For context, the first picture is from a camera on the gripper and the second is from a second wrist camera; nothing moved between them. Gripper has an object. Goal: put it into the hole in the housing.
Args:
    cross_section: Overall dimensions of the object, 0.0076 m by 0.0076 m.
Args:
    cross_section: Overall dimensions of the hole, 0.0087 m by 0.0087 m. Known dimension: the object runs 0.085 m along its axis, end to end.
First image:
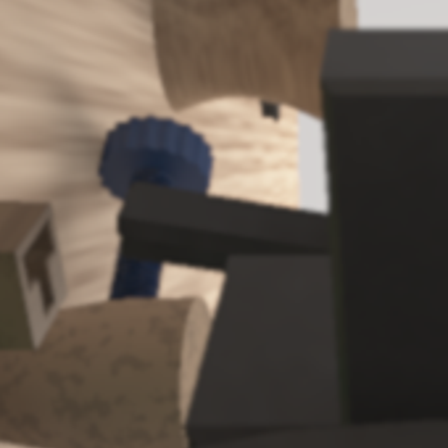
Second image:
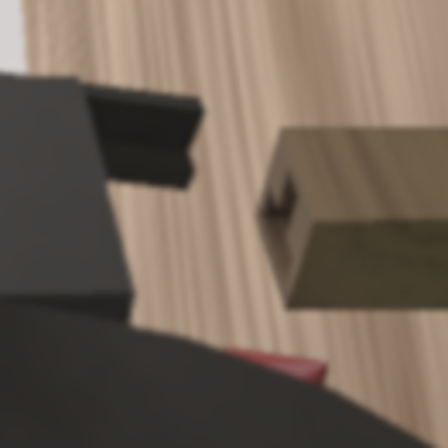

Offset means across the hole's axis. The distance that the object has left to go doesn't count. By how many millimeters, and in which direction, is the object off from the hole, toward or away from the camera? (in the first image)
9.6 mm away from the camera
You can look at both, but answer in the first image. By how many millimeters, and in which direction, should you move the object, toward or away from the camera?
9.6 mm toward the camera
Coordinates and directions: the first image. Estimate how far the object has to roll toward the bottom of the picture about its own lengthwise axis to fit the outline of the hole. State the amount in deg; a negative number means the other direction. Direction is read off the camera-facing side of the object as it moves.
-6
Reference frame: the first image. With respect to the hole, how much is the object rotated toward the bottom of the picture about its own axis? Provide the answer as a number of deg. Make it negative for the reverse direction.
+6
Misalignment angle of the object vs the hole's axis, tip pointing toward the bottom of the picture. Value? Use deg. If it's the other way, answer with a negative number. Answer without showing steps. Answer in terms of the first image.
-9
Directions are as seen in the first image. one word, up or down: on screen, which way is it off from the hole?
up
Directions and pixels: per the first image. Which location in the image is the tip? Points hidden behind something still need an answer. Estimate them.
(123, 225)
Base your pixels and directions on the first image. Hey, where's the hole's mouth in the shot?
(43, 274)
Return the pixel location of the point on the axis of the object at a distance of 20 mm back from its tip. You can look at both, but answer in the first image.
(296, 252)
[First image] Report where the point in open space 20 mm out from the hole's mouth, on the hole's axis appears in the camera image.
(233, 274)
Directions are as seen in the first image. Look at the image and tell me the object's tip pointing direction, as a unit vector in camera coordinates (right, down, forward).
[-0.98, -0.15, -0.11]
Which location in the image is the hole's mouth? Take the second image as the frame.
(282, 218)
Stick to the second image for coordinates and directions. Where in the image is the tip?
(193, 136)
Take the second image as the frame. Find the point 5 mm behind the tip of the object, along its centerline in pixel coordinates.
(143, 129)
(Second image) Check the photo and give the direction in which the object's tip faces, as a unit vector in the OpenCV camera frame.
[0.98, 0.12, 0.15]
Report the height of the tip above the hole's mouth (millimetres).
5.7 mm
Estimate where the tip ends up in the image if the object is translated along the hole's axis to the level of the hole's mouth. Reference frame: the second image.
(253, 136)
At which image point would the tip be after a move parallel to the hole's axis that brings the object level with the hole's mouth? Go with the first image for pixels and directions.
(72, 225)
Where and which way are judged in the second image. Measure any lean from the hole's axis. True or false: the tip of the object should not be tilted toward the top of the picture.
False
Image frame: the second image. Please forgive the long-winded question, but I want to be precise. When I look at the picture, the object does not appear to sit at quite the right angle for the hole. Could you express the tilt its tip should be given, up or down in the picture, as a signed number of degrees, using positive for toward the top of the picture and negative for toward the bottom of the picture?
+7°
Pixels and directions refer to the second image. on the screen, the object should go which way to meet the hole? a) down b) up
a
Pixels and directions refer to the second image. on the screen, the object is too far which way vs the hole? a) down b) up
b
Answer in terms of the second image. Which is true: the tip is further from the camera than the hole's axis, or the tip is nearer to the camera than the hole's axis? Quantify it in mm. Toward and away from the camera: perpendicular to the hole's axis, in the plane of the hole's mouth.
further, 8.0 mm
